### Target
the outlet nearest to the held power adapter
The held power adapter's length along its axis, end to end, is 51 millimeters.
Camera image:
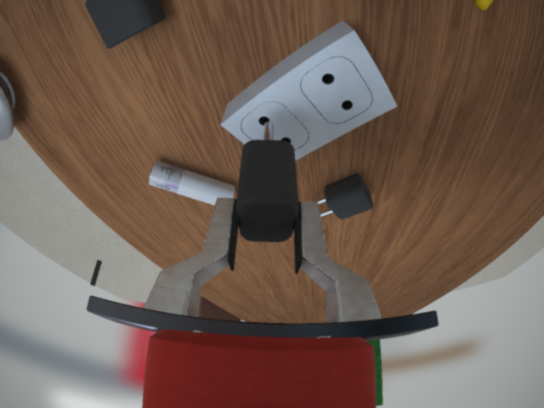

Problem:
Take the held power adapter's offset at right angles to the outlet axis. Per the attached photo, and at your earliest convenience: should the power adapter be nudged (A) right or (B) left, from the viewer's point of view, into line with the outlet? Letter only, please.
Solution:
A
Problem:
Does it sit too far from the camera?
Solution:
No.
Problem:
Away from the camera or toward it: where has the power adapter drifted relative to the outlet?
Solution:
Toward it
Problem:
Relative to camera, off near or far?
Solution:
Near
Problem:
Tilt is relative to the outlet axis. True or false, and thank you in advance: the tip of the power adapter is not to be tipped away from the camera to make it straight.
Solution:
False
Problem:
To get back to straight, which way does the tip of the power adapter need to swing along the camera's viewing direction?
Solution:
Away from the camera
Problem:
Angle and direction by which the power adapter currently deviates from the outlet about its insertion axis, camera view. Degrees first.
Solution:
43° clockwise
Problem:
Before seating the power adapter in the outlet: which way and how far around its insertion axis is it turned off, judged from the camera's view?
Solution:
clockwise 43°
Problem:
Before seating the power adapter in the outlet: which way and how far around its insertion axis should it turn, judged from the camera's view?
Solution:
counterclockwise 43°
